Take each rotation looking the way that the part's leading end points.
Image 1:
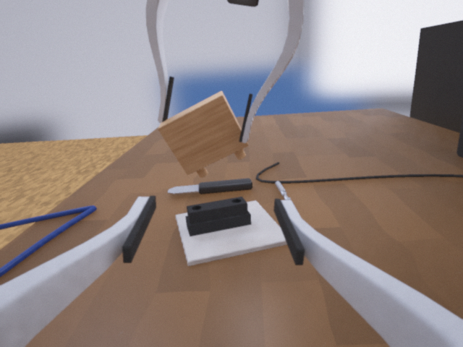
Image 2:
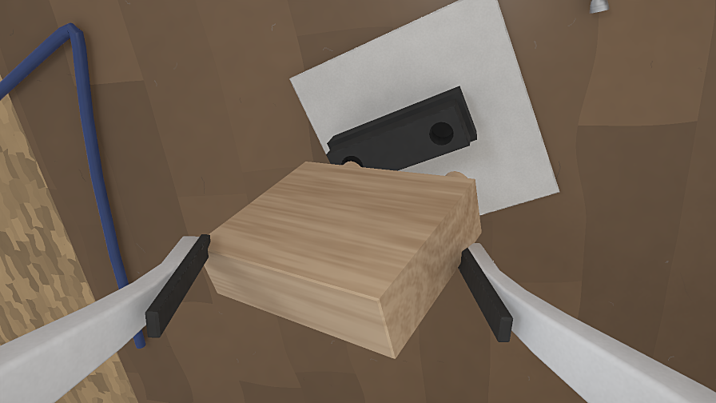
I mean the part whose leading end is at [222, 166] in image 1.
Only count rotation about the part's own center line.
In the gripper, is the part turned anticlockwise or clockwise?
Anticlockwise
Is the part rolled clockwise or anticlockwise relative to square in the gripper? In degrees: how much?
19° anticlockwise
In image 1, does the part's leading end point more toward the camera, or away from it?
Away
